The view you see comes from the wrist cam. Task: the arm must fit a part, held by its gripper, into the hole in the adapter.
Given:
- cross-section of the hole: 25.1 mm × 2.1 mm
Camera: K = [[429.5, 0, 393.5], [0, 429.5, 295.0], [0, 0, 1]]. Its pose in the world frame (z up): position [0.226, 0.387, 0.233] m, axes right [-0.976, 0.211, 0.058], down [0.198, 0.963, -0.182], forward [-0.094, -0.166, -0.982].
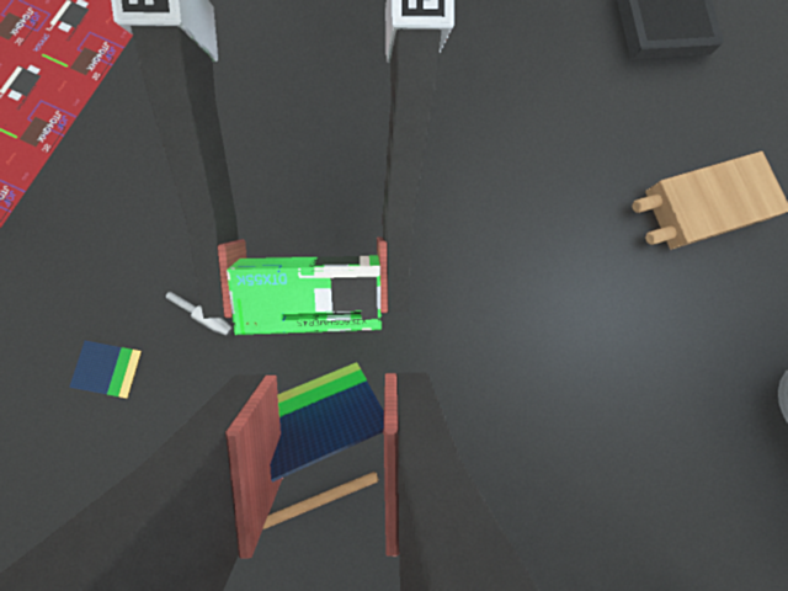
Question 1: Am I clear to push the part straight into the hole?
Not yet. Swing the part's back end 12.8° left and 5.1° farther from the camera, pivoting on its leading end. Twist it 15.3° clockwise, as seen from its back end. Shift the part 1.7 mm left and 5.5 mm closer to the camera. Then slide it straight in.
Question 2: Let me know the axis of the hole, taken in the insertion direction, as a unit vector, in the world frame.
[-0.08, -0.47, -0.88]
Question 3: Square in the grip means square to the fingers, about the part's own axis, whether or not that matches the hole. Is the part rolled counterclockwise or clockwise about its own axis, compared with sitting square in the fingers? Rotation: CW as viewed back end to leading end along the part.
Counterclockwise
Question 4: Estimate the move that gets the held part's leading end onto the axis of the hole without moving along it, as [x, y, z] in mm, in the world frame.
[-0.7, -5.0, 2.7]
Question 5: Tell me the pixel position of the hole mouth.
(321, 316)
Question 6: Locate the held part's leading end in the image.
(312, 382)
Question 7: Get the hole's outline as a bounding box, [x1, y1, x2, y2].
[280, 311, 361, 320]
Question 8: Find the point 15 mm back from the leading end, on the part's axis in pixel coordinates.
(321, 413)
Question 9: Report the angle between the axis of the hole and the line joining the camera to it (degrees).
21.1
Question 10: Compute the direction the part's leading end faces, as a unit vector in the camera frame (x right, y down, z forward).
[-0.31, -0.27, 0.91]
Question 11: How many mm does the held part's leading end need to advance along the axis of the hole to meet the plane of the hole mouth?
32.0 mm
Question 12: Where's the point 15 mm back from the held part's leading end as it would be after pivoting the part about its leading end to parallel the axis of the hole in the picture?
(305, 416)
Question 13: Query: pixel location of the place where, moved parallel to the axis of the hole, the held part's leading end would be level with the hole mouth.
(323, 332)
